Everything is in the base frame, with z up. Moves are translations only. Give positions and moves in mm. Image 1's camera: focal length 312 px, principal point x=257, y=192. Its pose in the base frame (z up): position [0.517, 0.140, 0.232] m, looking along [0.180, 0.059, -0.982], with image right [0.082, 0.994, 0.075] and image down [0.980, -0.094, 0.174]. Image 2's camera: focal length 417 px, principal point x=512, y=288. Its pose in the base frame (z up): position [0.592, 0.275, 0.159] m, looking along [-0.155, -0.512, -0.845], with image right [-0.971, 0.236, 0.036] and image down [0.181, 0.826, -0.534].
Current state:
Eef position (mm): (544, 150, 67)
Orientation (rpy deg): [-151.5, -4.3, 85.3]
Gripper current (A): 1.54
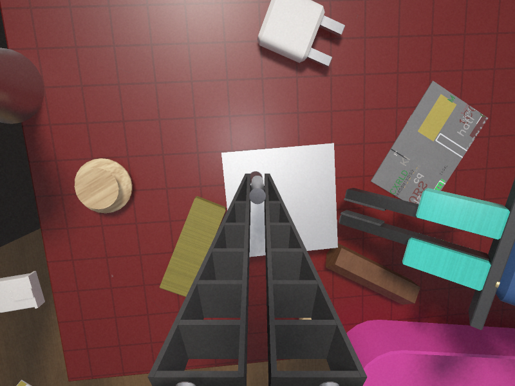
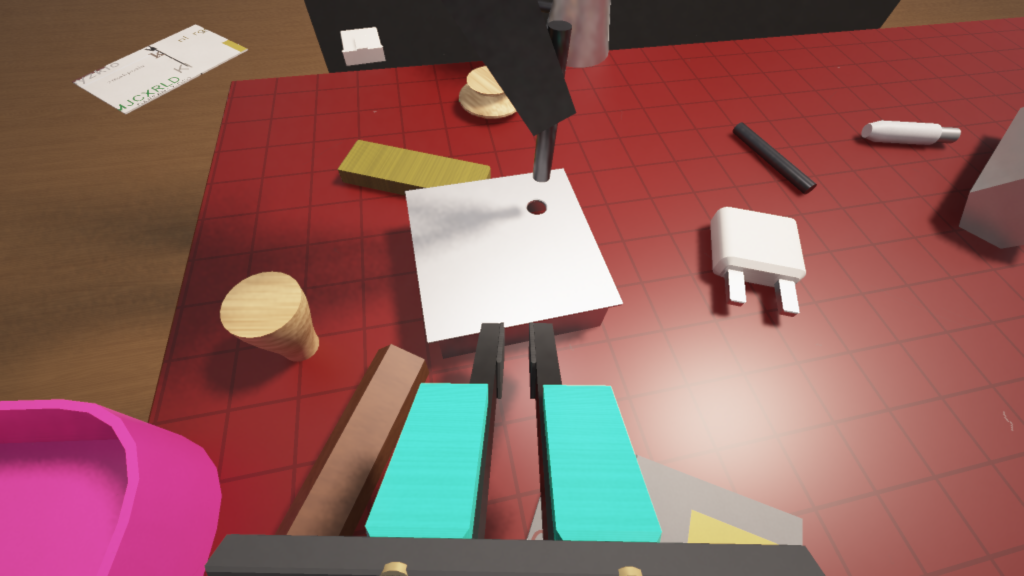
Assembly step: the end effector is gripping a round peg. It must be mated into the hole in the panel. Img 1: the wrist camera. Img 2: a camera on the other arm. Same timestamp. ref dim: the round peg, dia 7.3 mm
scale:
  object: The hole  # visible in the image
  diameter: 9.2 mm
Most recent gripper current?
1.54 A
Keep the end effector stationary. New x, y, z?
(544, 150, 67)
